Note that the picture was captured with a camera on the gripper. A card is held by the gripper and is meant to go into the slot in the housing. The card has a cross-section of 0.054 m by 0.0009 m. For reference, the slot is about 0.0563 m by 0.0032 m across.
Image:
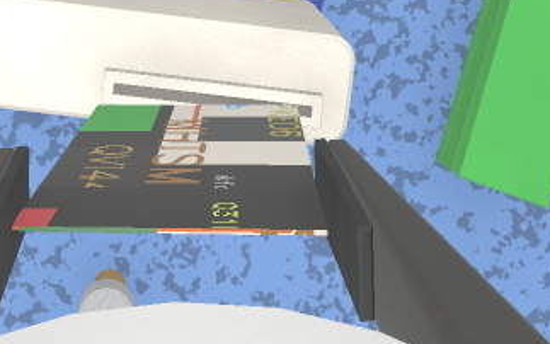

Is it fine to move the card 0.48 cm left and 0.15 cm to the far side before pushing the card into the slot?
Not yet. That move goes the wrong way. Tilt the card's back end 4.8° right and 4.9° to the far side, pivoting on its leading end. Turn it 8.2° clockwise, as seen from its back end. Shift the card 0.48 cm right and 0.15 cm to the far side. Then guide it straight in.

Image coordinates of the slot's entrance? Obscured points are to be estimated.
[212, 100]

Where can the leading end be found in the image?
[196, 106]

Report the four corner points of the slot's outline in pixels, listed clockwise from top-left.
[113, 82], [312, 106], [311, 117], [112, 94]

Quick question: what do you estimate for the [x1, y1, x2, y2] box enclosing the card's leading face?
[102, 104, 291, 108]

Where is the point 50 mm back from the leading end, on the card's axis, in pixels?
[182, 164]

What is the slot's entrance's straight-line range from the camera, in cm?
24.6 cm

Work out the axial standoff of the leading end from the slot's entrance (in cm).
0.77 cm

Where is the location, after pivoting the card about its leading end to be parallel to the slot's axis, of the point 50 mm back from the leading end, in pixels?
[205, 181]

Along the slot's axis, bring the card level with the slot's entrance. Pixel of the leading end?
[195, 97]
